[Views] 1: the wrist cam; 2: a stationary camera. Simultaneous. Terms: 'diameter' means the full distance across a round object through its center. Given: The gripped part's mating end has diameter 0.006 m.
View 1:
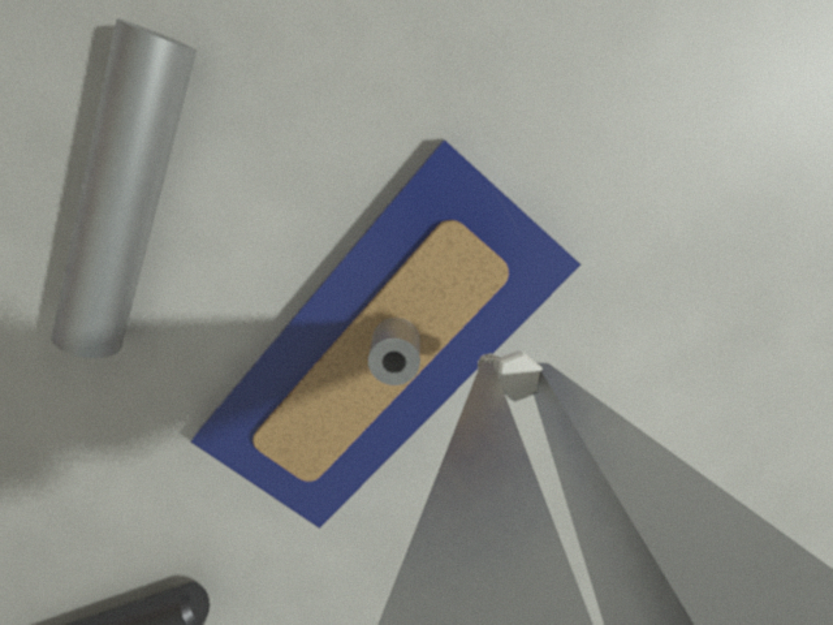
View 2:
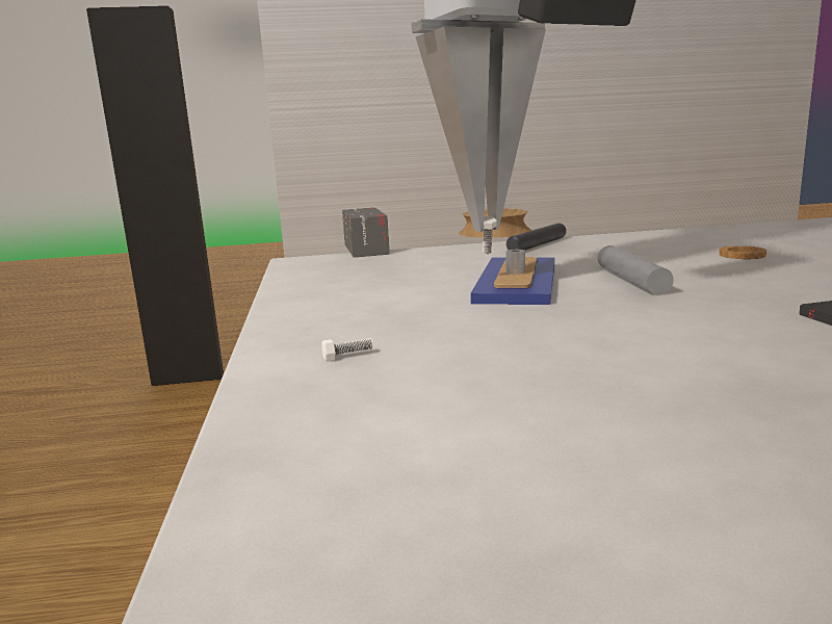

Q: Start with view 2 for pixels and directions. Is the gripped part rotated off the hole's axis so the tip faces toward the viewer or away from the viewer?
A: away
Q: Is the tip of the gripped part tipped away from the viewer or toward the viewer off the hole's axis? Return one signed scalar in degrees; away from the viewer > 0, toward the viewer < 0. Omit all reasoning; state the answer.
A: 20
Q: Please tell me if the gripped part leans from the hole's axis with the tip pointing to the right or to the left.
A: left
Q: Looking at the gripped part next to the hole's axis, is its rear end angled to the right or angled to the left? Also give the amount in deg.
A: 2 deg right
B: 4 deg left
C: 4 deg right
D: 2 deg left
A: C
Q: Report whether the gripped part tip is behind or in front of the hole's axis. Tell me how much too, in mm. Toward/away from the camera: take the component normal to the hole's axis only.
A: 14.1 mm in front
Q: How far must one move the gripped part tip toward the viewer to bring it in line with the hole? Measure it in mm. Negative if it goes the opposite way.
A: -14.1
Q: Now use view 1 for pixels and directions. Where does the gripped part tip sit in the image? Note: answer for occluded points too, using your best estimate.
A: [488, 365]
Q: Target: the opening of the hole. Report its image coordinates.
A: [394, 362]
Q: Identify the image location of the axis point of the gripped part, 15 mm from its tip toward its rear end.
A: [505, 371]
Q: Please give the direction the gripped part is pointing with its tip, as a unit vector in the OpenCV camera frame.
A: [-0.14, -0.01, 0.99]
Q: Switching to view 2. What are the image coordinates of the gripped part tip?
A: [487, 252]
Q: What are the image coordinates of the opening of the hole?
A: [515, 251]
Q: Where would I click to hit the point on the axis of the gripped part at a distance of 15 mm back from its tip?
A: [488, 232]
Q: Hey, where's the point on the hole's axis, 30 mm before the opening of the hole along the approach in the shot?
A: [515, 208]
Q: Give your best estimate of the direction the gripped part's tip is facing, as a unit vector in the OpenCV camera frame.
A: [0.02, 0.81, 0.59]
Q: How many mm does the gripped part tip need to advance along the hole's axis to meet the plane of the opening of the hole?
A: 2.5 mm
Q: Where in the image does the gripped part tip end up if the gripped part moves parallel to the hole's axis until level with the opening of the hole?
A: [487, 255]
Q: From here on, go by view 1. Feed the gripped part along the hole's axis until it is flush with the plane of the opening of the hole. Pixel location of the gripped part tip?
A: [487, 361]
